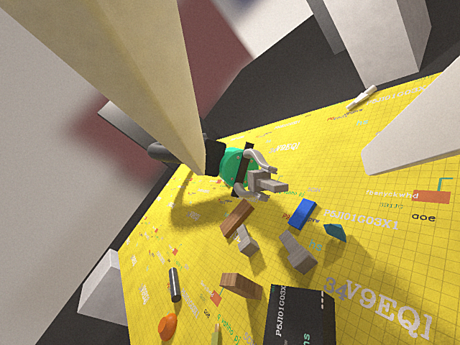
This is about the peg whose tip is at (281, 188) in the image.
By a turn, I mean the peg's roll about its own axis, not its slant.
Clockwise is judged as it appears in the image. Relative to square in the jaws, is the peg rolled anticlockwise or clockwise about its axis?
Anticlockwise
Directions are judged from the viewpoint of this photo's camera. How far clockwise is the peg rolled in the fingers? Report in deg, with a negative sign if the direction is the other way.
-17.8
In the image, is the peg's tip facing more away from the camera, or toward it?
Toward
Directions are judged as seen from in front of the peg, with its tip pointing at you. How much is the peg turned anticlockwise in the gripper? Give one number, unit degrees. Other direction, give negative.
17.8
